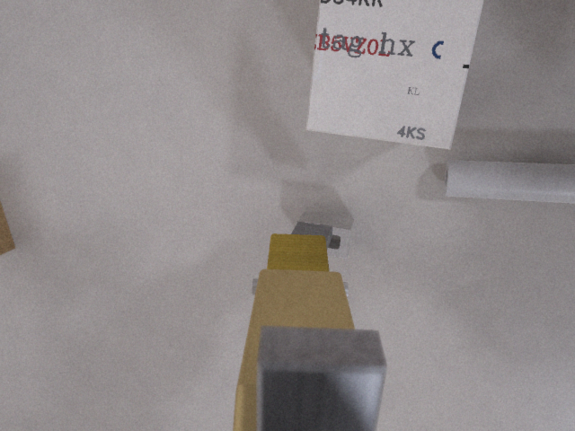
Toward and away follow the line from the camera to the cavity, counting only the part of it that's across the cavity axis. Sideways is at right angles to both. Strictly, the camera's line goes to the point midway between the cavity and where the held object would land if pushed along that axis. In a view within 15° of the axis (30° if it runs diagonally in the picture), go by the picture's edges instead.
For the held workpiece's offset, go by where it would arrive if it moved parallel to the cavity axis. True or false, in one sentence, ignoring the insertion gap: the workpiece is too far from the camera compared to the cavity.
False, it is not too far from the camera.
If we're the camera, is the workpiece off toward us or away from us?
toward us
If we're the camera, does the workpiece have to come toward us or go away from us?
away from us
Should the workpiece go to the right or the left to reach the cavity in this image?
The right
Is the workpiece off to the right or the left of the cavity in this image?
The left
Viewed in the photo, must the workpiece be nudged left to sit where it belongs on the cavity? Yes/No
No
